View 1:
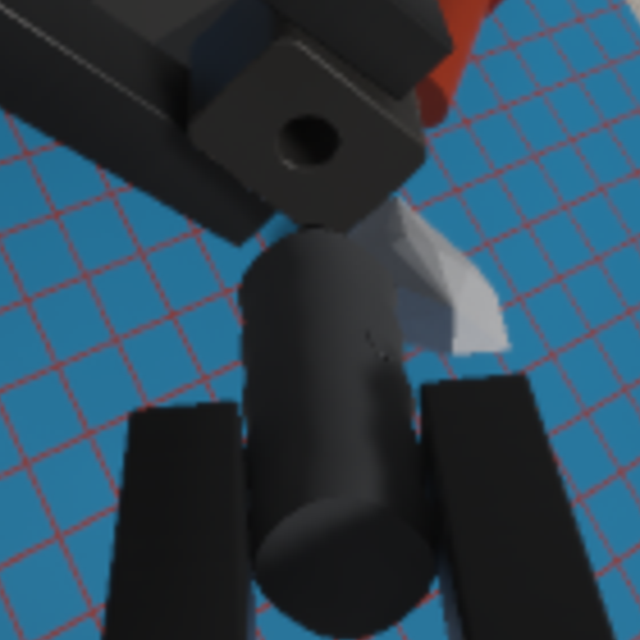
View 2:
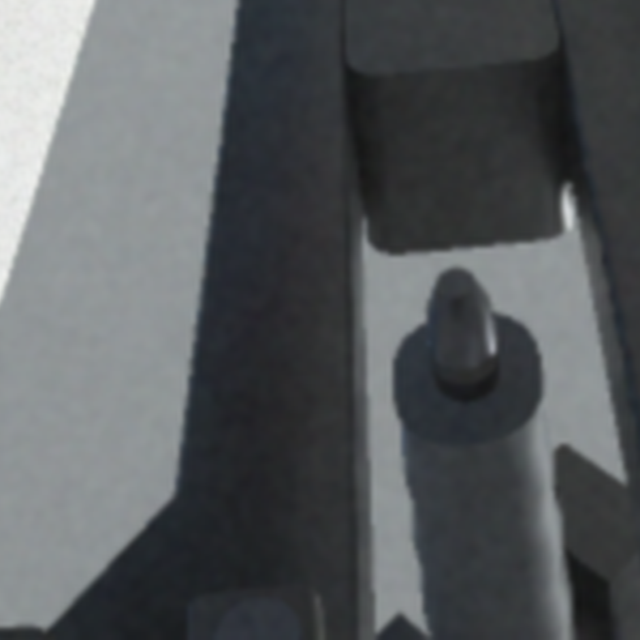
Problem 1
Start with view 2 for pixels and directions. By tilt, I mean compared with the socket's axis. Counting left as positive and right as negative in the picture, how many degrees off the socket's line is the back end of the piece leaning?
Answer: -2°
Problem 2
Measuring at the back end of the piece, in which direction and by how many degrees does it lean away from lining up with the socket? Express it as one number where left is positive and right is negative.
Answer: -2°
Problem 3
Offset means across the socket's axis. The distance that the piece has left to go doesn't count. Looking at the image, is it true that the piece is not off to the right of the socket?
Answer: Yes
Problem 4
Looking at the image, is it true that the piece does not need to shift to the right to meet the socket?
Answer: No
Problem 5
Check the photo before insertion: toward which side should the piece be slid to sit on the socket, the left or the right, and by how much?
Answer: The right, 1.6 mm
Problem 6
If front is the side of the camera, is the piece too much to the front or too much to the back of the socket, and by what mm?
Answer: Too much to the back, 1.2 mm.
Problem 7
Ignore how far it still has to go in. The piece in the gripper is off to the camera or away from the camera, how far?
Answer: Away from the camera, 1.2 mm.
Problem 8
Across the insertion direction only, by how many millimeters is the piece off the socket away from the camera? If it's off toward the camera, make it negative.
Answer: +1.2 mm
